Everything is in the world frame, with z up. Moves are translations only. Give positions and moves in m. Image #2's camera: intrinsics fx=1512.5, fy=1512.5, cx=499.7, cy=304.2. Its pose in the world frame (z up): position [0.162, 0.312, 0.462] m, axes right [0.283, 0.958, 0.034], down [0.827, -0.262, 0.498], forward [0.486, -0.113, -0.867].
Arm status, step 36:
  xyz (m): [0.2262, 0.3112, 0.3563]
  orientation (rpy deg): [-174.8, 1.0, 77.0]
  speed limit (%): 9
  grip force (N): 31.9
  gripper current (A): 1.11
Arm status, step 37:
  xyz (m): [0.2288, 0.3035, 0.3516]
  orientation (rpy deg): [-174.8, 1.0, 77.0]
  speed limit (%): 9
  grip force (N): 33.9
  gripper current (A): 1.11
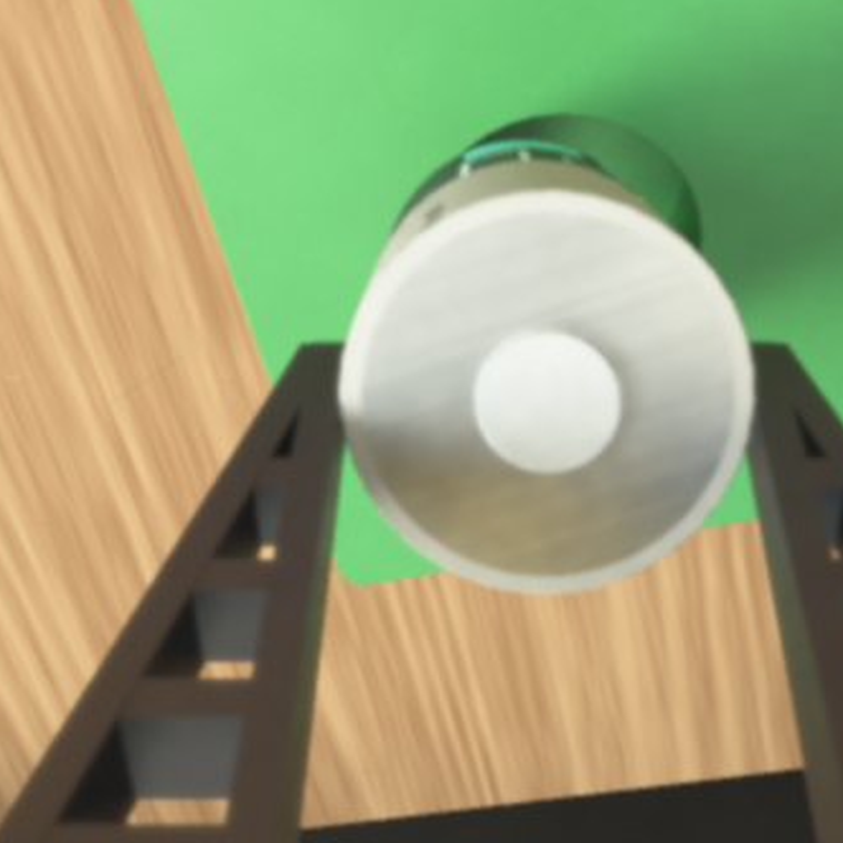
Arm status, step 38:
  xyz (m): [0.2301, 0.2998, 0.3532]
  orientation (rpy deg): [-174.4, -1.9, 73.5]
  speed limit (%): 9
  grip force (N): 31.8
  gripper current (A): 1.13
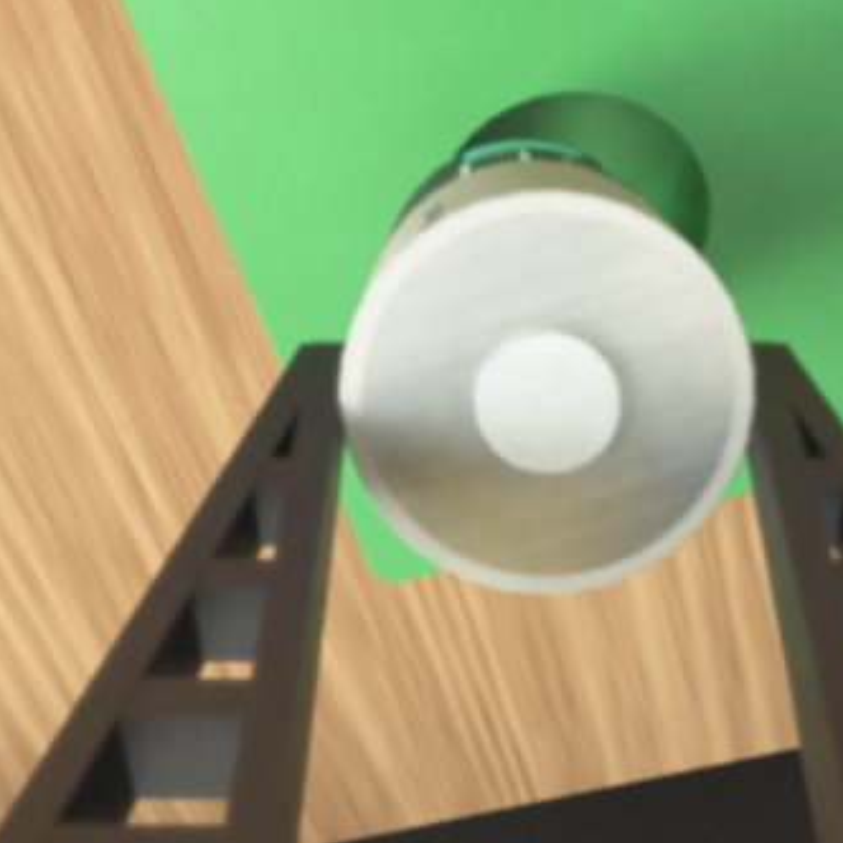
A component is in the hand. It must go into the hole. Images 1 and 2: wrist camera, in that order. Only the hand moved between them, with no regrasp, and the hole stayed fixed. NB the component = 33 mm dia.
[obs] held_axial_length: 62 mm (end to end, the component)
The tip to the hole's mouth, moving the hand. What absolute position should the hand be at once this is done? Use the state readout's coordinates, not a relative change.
[0.2324, 0.3065, 0.3378]

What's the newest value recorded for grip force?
31.8 N

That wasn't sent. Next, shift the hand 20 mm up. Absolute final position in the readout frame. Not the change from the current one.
[0.2301, 0.2998, 0.3732]
